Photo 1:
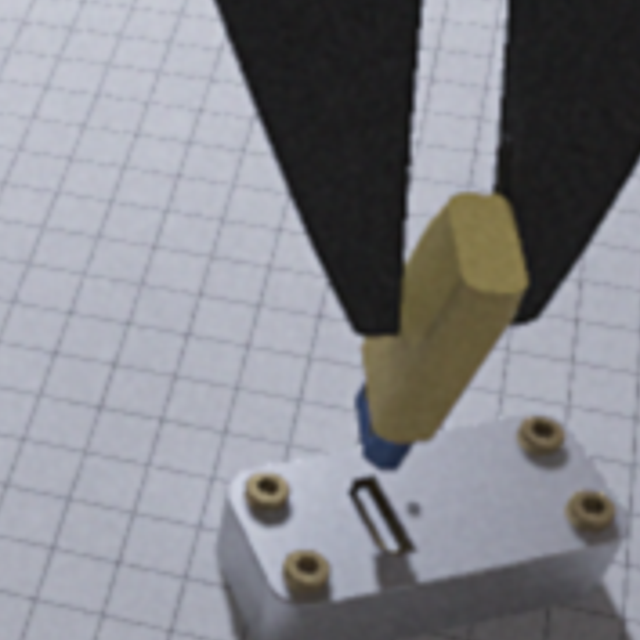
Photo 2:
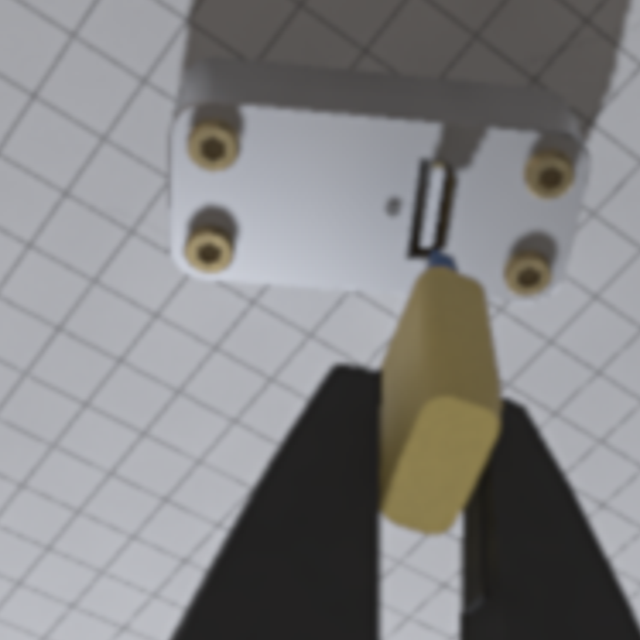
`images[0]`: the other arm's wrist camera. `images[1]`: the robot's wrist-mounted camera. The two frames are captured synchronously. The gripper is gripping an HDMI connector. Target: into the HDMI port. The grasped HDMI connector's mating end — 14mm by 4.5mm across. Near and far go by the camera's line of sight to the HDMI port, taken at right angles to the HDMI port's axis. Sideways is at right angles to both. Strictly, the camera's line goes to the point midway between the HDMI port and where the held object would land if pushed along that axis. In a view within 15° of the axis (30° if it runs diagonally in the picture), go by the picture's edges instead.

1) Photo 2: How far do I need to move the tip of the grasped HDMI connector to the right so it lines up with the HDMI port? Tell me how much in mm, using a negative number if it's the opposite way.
2.1
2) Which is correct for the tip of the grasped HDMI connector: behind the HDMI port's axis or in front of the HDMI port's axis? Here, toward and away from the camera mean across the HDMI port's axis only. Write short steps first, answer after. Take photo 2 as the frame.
Photo 2: tip at [429, 303], HDMI port at [432, 211]
Photo 1: tip at [373, 429], HDMI port at [378, 515]
Let g be the gap along the axis, d the offset away from photo 2's camera, and s the offset to the right in photo 2
s ≈ -2.1 mm
In photo 2 it looks 11.1 mm out along the axis: 0.5 g + 0.87 d + 0.01 s = 11.1
In photo 1 it looks -4.2 mm across the axis (right is positive): -0.78 d - 0.62 s = -4.2
Solving: g = 10.0 mm, d = 7.1 mm
Answer: Behind
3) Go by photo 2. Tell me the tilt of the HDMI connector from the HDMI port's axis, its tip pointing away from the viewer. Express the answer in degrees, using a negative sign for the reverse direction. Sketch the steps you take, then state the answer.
If it were straight, the HDMI connector would be seen about 34° from end-on
It's seen about 24° from end-on
Its tail end leans 34 - 24 = 10° toward the viewer, so its tip points away from the viewer
Answer: 10
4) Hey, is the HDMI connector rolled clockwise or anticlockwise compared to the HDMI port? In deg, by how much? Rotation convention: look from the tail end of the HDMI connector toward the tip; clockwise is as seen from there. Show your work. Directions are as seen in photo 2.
Across its tip, its midline runs from [412, 297] to [446, 309]
Matched to the HDMI port, that would run from [411, 301] to [447, 305]
So it's rolled about 14° clockwise
Answer: Clockwise, 14°
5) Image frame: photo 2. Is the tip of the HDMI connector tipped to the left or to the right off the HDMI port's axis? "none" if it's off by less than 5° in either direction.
none
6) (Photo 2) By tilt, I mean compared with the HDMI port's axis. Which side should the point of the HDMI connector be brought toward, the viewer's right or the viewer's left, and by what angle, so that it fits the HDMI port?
The viewer's left, 2°
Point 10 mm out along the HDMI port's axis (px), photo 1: [393, 469]
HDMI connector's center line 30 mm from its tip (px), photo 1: [457, 289]
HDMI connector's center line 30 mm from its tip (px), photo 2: [436, 422]
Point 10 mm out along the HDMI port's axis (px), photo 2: [439, 252]
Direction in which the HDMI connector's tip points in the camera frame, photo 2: [-0.02, -0.43, 0.90]
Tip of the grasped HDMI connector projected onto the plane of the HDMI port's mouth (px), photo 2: [423, 260]
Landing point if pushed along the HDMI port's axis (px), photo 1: [359, 477]
